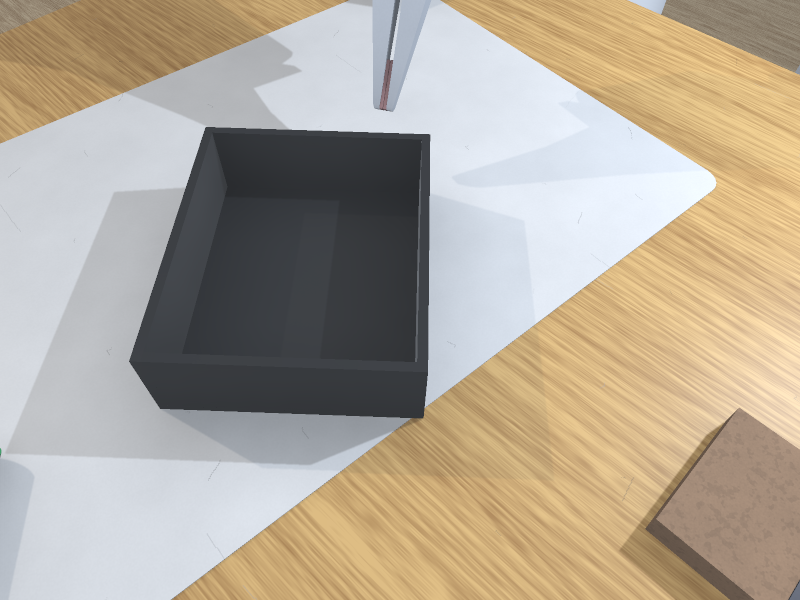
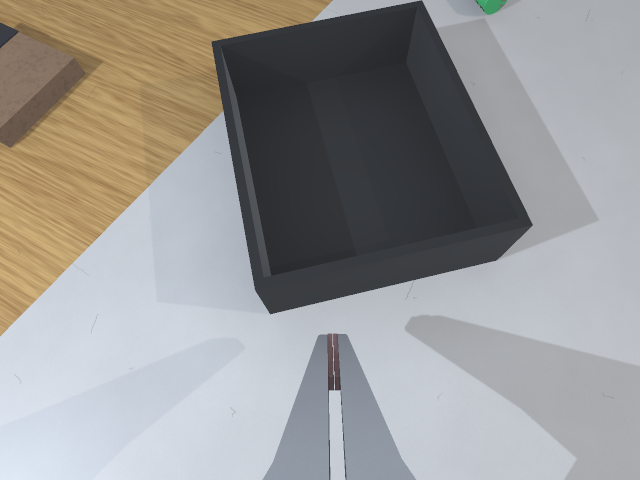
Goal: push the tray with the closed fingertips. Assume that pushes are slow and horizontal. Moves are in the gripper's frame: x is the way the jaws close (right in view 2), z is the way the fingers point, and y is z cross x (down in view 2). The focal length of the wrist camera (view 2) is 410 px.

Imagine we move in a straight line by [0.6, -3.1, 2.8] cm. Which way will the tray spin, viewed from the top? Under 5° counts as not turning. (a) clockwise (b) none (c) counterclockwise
b
